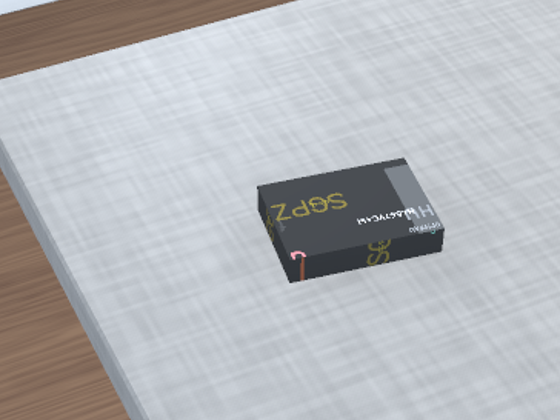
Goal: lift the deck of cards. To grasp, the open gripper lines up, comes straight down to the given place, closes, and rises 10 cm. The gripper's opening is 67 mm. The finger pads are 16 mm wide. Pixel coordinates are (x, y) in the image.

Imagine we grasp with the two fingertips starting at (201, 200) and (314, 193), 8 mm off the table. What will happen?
A finger hits the deck of cards on the way in.
